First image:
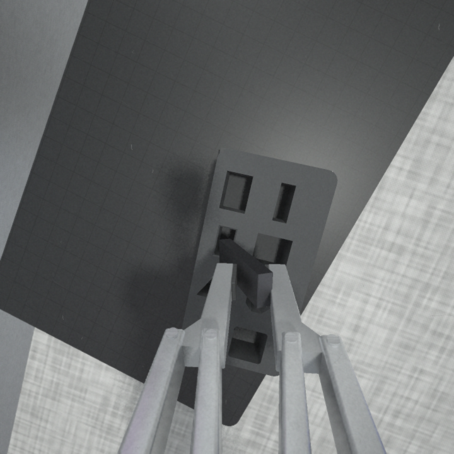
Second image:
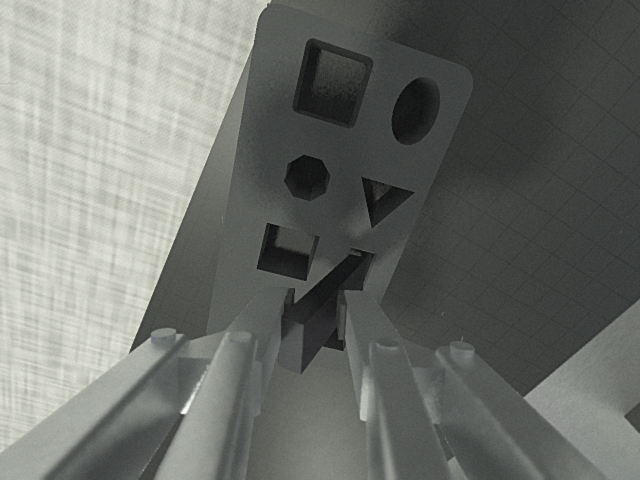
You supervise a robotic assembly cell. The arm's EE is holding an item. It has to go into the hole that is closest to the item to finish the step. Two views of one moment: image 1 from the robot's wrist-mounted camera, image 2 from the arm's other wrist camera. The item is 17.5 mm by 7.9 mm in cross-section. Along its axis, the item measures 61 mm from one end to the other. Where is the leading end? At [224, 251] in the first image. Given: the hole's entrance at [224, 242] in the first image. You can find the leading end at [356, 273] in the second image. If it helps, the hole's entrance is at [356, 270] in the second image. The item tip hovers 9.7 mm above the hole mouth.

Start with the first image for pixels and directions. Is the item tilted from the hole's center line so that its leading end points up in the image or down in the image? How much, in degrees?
Up, 5°

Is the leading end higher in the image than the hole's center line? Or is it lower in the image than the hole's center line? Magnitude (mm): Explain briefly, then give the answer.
Leading end at [224, 251], hole at [224, 242]
Gap along the axis ≈ 9.7 mm
Pushed straight in, it lands at [226, 248]
Its miss has a component of 5.4 px down in the image
Scale that way ≈ 1.34 px/mm
Offset = 5.4 / 1.34 = 4.0 mm
Final answer: Lower, 4.0 mm

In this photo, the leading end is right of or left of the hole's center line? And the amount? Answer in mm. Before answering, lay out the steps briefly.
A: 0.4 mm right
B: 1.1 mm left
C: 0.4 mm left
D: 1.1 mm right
Leading end at [224, 251], hole at [224, 242]
Gap along the axis ≈ 9.7 mm
Pushed straight in, it lands at [226, 248]
Its miss has a component of 1.5 px right
Scale that way ≈ 1.36 px/mm
Offset = 1.5 / 1.36 = 1.1 mm
Final answer: D

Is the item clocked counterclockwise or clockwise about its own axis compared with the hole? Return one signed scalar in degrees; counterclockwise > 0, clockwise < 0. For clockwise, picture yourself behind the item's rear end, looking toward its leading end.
13

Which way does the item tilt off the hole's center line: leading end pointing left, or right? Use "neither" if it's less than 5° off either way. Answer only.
Left
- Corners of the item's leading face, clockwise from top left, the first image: [219, 239], [230, 238], [230, 262], [219, 263]
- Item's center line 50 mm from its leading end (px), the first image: [255, 281]
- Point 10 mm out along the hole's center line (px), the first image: [223, 245]
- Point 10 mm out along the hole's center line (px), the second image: [357, 281]
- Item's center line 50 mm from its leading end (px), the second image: [307, 328]
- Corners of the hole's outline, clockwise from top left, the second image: [351, 248], [375, 254], [360, 291], [337, 285]
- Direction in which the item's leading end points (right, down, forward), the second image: [0.41, -0.29, 0.87]
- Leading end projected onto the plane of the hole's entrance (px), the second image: [354, 263]

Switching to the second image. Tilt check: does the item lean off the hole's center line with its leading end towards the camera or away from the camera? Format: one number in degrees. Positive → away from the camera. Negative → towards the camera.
12

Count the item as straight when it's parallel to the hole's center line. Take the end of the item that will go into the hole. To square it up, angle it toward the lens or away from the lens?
Toward the lens
